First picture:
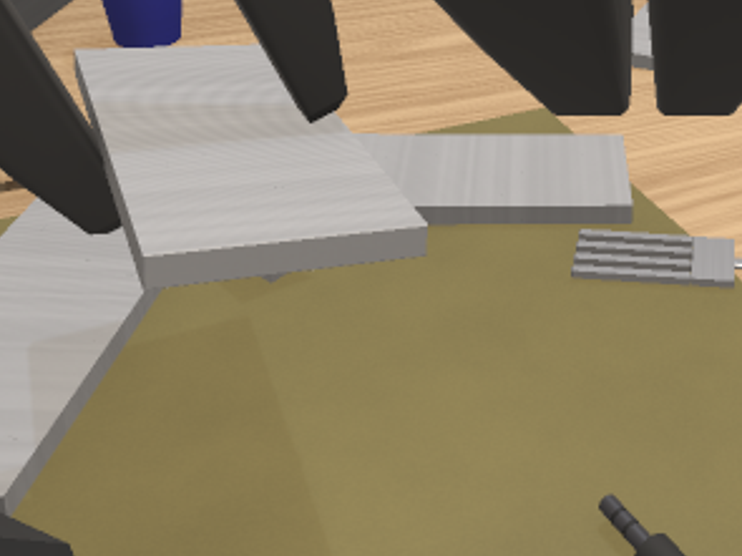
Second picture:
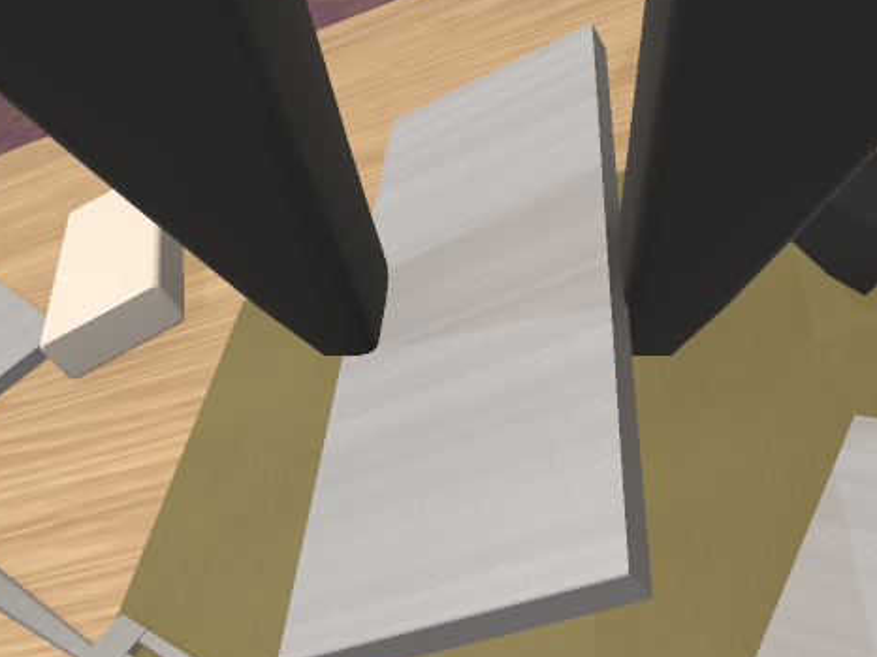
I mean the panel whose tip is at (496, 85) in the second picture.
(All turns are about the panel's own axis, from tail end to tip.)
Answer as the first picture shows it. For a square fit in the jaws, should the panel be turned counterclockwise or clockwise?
Counterclockwise
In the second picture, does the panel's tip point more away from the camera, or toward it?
Away
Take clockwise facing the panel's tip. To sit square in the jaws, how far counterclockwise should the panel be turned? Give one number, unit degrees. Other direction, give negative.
28.0
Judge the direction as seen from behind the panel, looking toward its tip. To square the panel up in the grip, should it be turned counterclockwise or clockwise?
Clockwise
